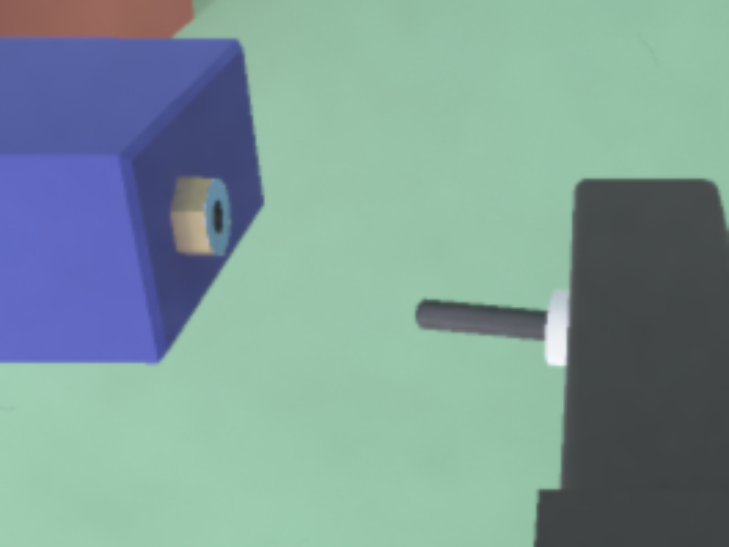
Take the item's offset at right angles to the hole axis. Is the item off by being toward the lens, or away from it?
Away from the lens, 5.0 mm.
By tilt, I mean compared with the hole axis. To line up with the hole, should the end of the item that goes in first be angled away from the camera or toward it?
toward
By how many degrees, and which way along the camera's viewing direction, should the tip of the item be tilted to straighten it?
8° toward the camera
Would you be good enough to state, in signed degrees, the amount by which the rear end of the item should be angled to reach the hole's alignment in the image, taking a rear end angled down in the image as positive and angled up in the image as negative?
-5°
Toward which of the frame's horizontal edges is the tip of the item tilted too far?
Toward the top edge
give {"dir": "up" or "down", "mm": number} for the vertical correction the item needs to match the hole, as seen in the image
{"dir": "up", "mm": 12.2}
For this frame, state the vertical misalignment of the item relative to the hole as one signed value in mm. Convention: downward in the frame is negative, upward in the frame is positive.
-12.2 mm
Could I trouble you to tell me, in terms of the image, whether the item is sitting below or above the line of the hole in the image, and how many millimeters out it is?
Below, 12.2 mm
